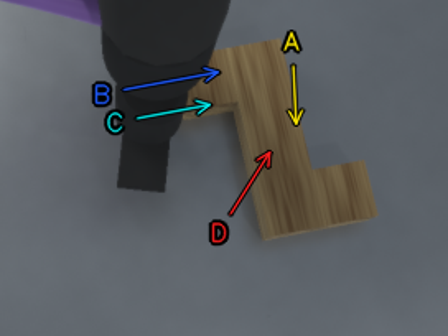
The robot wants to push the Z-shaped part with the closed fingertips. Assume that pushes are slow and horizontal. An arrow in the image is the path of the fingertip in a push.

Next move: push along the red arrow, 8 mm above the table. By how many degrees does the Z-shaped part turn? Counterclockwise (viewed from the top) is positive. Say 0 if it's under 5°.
12
